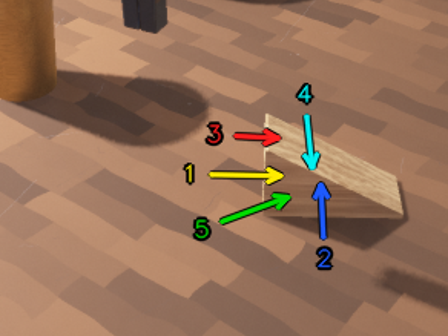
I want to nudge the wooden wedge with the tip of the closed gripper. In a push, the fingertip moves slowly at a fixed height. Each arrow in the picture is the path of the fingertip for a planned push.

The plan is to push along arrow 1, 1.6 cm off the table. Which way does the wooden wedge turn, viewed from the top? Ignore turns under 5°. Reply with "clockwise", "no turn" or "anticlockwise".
no turn
